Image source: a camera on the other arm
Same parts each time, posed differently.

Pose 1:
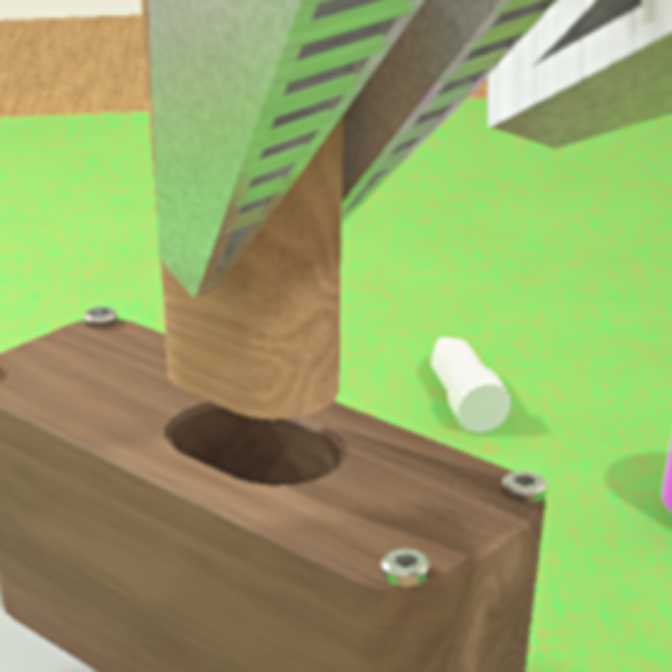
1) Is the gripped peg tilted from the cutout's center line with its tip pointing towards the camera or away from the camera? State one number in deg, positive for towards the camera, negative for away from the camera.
0

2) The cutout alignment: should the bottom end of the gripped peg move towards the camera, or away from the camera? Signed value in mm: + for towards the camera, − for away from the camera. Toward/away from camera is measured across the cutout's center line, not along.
0

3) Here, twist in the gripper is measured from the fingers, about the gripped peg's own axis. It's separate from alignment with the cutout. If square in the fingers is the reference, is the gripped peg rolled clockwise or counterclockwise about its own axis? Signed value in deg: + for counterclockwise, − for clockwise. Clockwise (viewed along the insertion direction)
0
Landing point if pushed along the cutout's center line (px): (254, 440)
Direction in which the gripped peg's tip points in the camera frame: [0.03, 0.80, 0.60]

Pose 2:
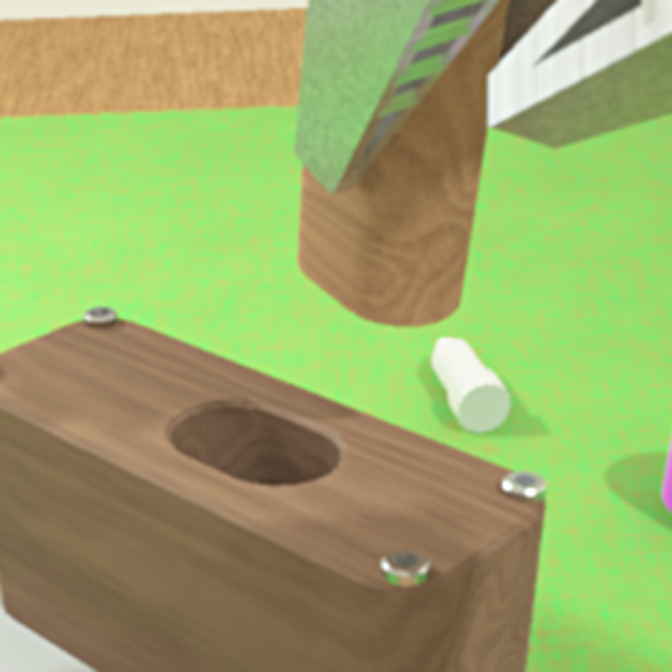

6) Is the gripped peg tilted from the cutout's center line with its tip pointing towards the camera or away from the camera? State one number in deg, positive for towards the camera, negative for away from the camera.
-7

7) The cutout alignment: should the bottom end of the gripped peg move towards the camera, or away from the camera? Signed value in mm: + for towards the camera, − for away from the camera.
7

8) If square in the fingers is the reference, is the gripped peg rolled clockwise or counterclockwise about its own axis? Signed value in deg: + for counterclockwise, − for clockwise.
-15
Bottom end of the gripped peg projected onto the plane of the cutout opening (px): (373, 419)
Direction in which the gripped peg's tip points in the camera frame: [-0.03, 0.72, 0.69]

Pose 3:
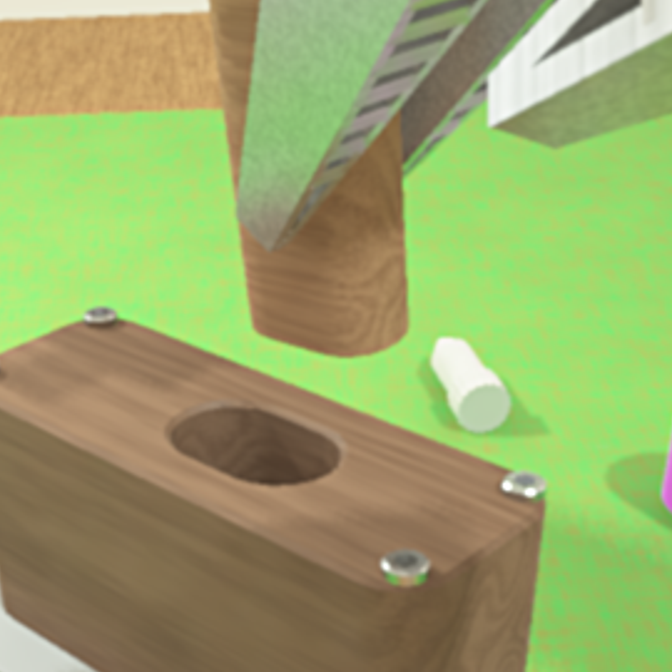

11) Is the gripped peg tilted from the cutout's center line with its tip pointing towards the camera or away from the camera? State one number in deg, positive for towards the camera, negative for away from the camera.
-5

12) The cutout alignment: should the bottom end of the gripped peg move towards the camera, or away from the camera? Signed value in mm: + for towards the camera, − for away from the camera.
30

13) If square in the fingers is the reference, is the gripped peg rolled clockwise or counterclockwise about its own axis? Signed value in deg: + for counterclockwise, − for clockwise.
0
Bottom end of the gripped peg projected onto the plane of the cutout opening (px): (328, 362)
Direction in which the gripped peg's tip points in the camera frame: [0.12, 0.74, 0.66]

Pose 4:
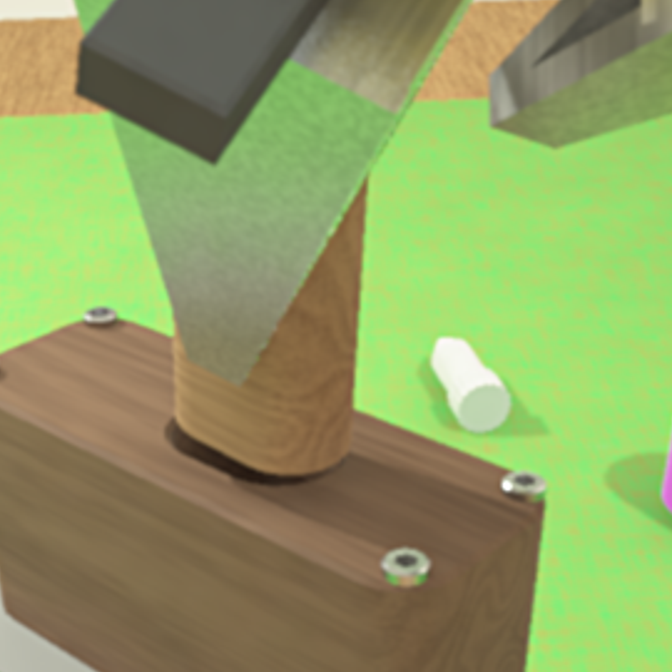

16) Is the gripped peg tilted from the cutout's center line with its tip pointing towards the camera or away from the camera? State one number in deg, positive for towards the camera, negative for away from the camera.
-5

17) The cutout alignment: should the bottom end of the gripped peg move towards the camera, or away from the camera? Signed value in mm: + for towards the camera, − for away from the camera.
-7

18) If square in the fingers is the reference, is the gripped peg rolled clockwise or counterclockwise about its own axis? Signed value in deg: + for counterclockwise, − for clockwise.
-15
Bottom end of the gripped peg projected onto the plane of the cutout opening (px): (263, 460)
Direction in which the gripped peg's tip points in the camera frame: [0.00, 0.75, 0.67]

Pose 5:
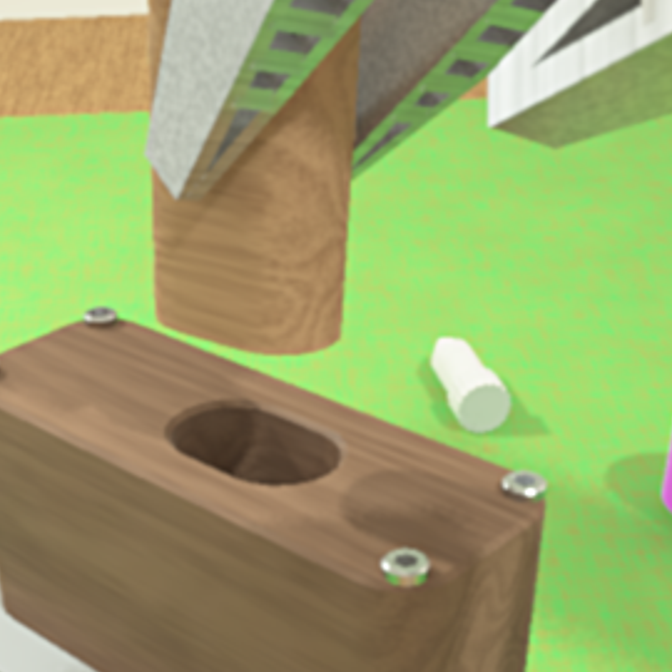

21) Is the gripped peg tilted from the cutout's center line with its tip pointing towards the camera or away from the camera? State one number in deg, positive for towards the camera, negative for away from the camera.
3

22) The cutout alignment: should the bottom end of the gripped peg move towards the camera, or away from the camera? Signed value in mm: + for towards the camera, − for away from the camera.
-5

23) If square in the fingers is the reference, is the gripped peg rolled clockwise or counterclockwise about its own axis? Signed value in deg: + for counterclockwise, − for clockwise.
8
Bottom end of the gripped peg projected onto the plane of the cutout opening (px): (251, 453)
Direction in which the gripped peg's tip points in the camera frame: [-0.02, 0.83, 0.56]

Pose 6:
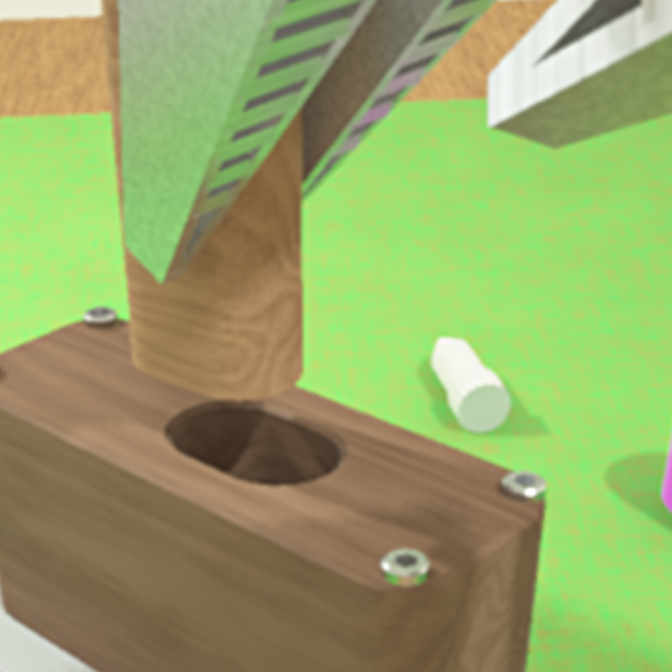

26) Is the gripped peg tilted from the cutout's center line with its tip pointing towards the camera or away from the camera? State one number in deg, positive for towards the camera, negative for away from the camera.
0

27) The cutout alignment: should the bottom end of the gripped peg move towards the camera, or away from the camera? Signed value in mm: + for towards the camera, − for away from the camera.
6

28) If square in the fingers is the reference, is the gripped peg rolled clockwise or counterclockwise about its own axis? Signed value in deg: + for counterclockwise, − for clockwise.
0
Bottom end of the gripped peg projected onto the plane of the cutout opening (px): (219, 426)
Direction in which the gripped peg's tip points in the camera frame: [0.03, 0.80, 0.60]

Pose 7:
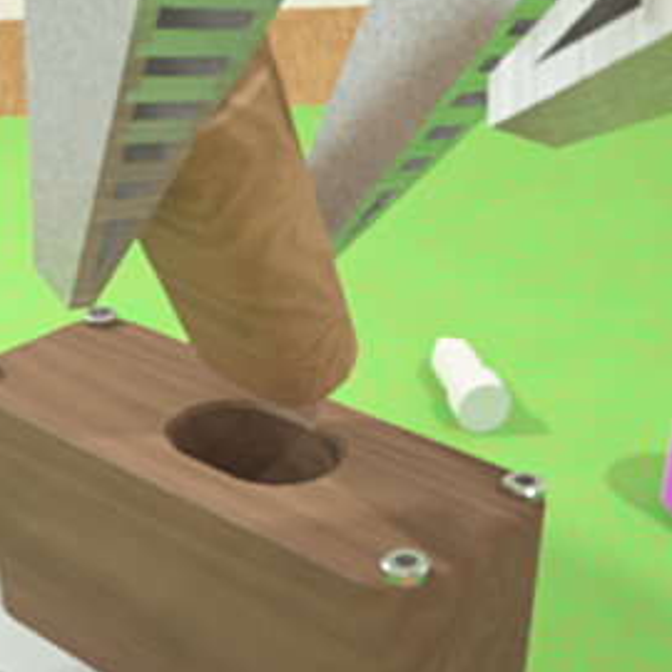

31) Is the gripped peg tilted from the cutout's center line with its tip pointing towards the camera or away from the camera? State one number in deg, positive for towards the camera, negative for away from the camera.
-32

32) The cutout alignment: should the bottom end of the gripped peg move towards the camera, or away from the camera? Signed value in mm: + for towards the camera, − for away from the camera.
10

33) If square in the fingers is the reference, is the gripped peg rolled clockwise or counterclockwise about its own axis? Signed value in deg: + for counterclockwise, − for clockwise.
11
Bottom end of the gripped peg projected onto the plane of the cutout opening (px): (274, 412)
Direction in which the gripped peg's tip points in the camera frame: [0.23, 0.34, 0.91]

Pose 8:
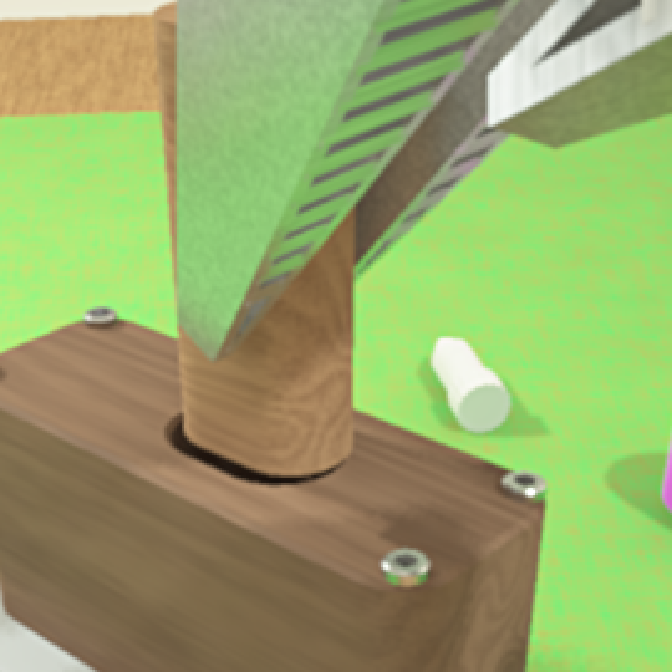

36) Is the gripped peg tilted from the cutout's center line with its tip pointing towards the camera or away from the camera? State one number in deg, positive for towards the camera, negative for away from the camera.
0

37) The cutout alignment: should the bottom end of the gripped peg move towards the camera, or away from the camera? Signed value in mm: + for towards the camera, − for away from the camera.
0

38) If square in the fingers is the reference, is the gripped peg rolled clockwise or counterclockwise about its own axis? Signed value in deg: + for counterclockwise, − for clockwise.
0
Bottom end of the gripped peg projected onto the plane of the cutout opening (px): (267, 439)
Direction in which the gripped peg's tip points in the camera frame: [0.04, 0.80, 0.60]
